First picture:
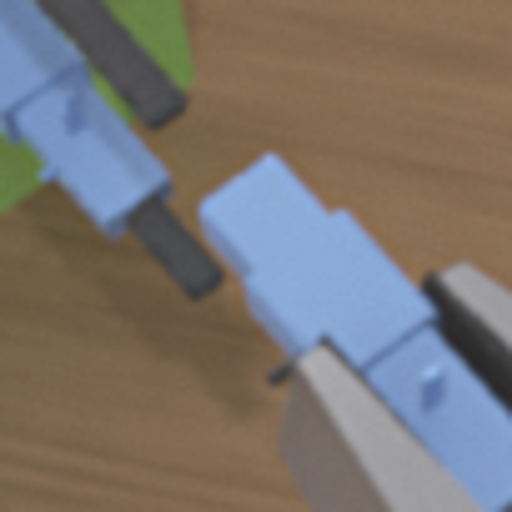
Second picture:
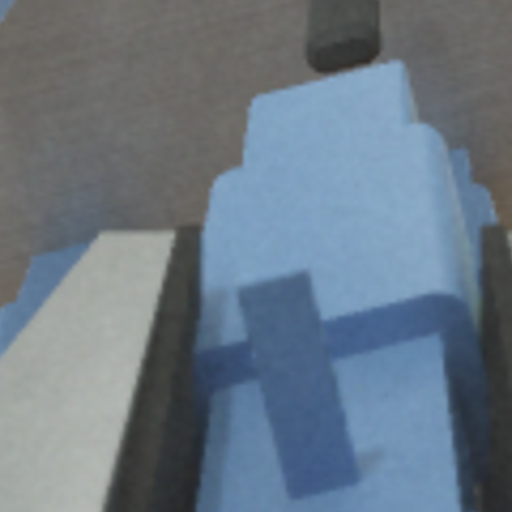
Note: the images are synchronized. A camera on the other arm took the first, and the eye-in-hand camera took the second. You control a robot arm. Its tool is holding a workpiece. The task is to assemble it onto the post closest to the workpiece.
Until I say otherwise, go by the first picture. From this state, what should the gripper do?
It's lined up and straight, so slide it straight on.
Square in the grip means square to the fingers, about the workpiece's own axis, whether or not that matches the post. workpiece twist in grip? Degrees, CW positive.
-14°
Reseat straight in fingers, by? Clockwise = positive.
+14°
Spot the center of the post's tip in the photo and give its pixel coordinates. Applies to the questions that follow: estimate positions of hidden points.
(171, 117)
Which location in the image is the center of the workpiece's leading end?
(238, 194)
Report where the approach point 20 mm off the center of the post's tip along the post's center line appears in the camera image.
(279, 238)
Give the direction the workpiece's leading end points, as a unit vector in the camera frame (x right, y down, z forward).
[-0.64, -0.72, 0.26]
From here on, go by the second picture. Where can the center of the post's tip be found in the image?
(343, 52)
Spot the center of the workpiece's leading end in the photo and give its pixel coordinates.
(340, 134)
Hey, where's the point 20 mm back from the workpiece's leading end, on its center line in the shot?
(340, 322)
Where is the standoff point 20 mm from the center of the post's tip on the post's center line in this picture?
(343, 190)
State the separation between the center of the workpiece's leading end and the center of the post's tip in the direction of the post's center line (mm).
12.8
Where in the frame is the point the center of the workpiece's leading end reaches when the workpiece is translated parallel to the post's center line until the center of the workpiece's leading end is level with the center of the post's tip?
(341, 53)
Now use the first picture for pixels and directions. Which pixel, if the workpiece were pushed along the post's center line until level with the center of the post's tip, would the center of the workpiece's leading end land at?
(170, 118)
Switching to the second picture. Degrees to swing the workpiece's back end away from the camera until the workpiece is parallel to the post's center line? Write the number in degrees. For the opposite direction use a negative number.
0
